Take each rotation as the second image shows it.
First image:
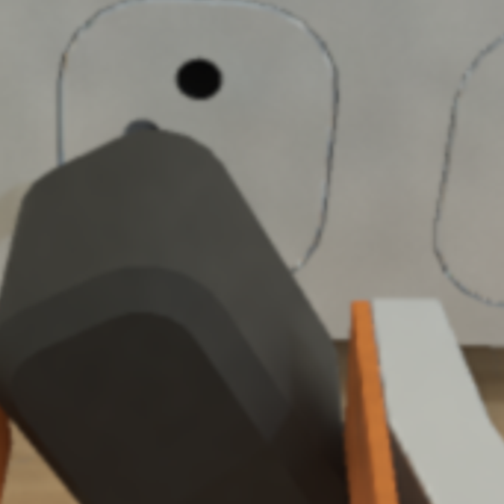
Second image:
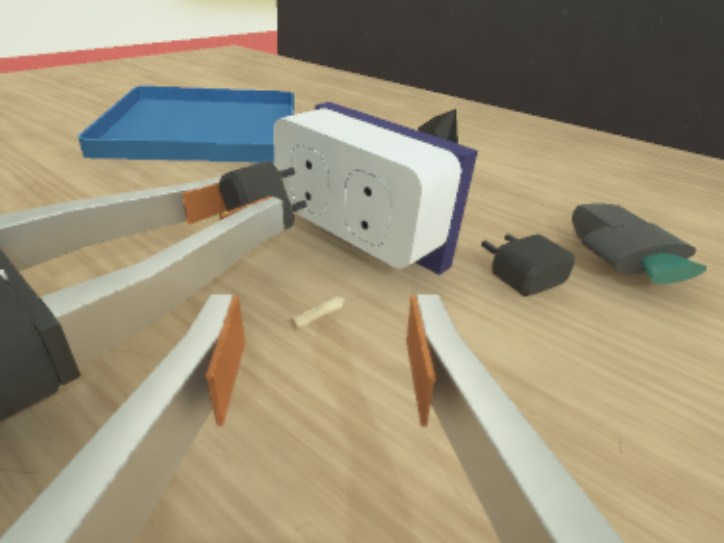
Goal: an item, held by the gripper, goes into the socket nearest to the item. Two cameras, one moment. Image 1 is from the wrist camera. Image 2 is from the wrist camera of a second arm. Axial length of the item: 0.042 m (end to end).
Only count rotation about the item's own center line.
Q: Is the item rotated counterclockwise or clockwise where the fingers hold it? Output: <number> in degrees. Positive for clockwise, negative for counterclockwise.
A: -28
